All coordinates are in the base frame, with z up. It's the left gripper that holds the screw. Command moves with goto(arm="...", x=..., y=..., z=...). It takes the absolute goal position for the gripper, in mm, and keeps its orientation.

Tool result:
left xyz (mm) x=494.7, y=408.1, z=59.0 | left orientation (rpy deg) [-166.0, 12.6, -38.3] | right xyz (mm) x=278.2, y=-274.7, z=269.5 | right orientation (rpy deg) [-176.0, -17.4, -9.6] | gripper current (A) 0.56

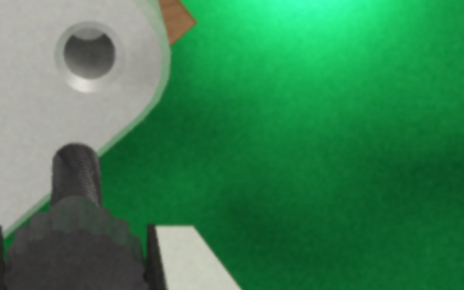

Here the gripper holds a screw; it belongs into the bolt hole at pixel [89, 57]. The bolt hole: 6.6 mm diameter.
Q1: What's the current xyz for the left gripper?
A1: x=494.7, y=408.1, z=59.0
